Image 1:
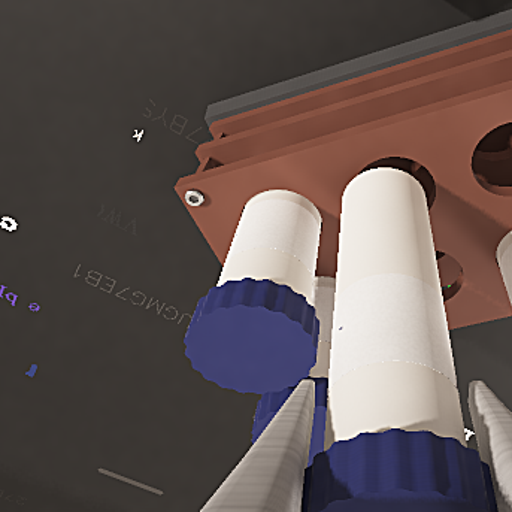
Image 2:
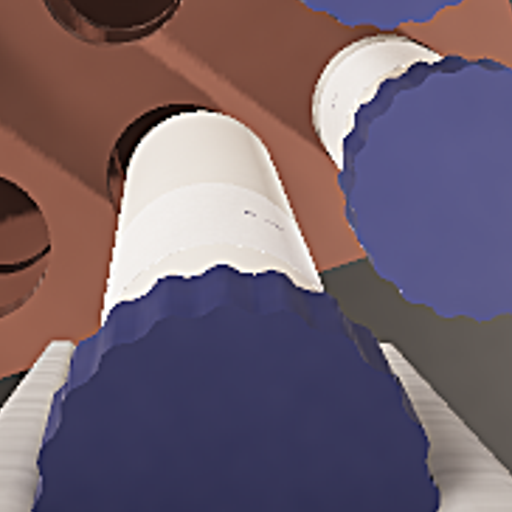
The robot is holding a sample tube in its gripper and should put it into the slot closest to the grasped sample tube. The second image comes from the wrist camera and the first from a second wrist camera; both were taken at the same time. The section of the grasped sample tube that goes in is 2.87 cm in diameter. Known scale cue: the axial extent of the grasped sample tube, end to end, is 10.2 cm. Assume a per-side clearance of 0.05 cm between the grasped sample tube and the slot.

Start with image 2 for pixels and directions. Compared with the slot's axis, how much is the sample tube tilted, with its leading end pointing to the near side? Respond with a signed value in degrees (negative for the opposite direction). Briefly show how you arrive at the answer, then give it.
Leading end at (200, 184)
50 mm back along its center line: (211, 283)
If it were straight, that would be at (211, 285)
The difference has a component of 1.4 px to the near side
At about 7.06 px/mm, that's 1.4 / 7.06 = 0.2 mm
Its tail end leans asin(0.2 / 50) = 0° that way
=> 0

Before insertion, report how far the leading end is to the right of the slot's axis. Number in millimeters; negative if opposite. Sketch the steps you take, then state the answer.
Leading end at (200, 184), slot at (181, 178)
Gap along the axis ≈ 4.9 mm
Pushed straight in, it lands at (200, 177)
Its miss has a component of 18.4 px right
Scale that way ≈ 5.05 px/mm
Offset = 18.4 / 5.05 = 3.6 mm
=> 3.6
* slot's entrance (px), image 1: (394, 193)
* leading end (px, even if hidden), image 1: (384, 201)
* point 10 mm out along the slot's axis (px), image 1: (395, 209)
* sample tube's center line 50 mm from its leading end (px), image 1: (389, 313)
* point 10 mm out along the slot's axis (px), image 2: (182, 193)
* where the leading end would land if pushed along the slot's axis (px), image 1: (383, 193)

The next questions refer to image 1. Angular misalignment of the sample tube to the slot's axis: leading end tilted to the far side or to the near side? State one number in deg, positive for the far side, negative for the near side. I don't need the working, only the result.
0
